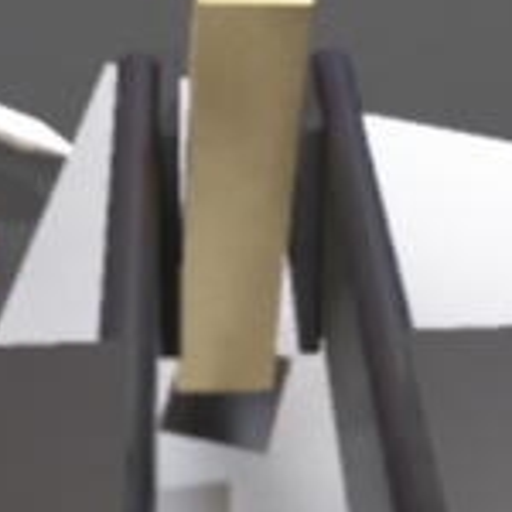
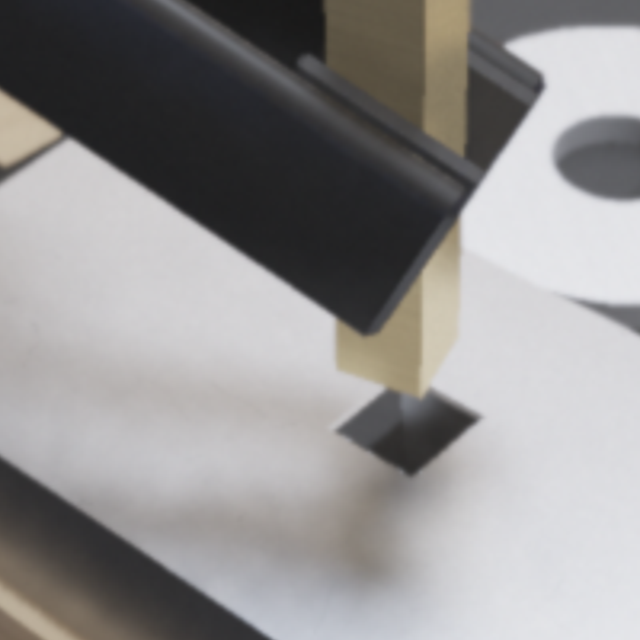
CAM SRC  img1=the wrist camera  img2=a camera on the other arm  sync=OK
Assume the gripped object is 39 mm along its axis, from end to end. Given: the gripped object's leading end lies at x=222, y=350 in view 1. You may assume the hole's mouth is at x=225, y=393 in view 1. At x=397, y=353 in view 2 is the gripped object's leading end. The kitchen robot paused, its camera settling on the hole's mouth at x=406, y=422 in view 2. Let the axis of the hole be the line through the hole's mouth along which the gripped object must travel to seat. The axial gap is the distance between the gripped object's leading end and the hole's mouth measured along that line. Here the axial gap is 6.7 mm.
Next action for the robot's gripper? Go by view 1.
Tilt the gripped object's back end 2.1 deg to the left and 3.1 deg toward the viewer, pivoting on its tip. Roll it 16.4 deg clockwise, as seen from its back end. Shift the gripped object 0.6 mm away from the viewer. Then slide it straight in.

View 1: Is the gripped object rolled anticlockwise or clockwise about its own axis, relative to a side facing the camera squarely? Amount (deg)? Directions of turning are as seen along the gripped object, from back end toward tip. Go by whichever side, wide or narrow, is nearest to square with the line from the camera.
5.2 deg anticlockwise
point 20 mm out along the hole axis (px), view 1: x=229, y=233
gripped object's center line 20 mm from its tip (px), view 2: x=397, y=151
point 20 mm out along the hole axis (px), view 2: x=397, y=221
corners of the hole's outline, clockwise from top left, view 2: x=332, y=427, x=400, y=372, x=479, y=417, x=411, y=474
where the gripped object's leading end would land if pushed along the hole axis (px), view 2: x=400, y=417
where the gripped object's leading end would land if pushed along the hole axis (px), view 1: x=221, y=401

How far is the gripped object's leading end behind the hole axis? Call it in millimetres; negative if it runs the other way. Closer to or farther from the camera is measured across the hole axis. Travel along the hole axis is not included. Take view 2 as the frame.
+0.5
